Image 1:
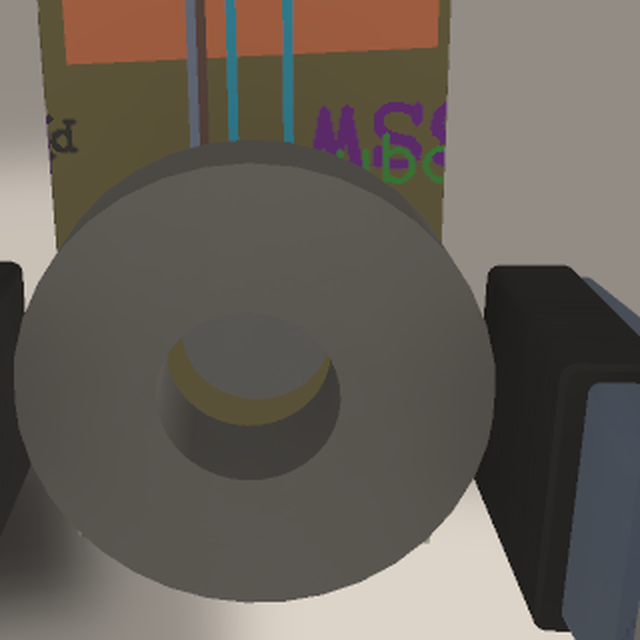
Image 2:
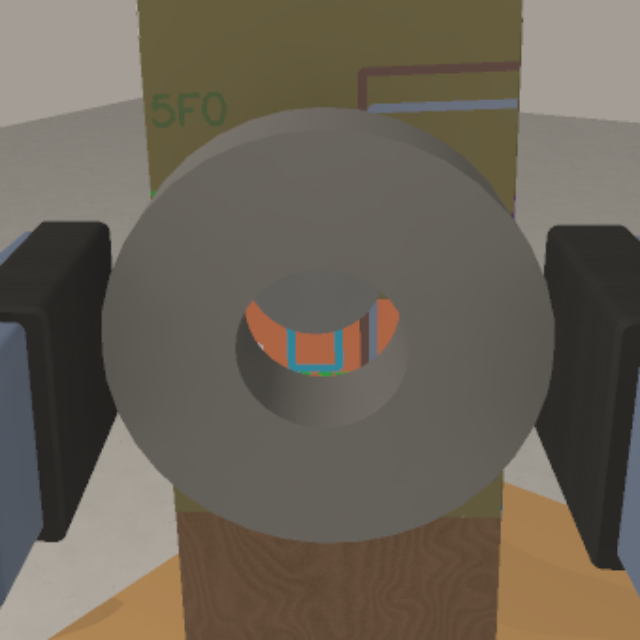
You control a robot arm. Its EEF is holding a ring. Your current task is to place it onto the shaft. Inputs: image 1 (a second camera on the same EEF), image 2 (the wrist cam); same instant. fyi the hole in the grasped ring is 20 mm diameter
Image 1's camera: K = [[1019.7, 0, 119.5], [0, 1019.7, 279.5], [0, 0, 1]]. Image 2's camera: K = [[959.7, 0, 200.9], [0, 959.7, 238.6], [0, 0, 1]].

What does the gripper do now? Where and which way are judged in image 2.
Move the ring 1 mm left and 1 mm to the near side. Then slide it straight on.
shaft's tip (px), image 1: [256, 331]
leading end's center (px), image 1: [247, 351]
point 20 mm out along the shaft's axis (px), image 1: [256, 393]
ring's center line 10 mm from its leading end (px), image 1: [247, 384]
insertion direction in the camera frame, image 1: [0.12, -0.31, 0.94]
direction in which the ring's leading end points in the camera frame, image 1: [0.12, -0.31, 0.94]
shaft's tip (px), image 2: [314, 269]
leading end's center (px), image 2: [321, 306]
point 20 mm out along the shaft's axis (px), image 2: [312, 325]
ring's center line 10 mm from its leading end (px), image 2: [321, 337]
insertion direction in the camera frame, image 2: [0.12, -0.31, 0.94]
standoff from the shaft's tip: 10 mm
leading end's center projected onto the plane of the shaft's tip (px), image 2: [321, 278]
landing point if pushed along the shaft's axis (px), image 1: [248, 321]
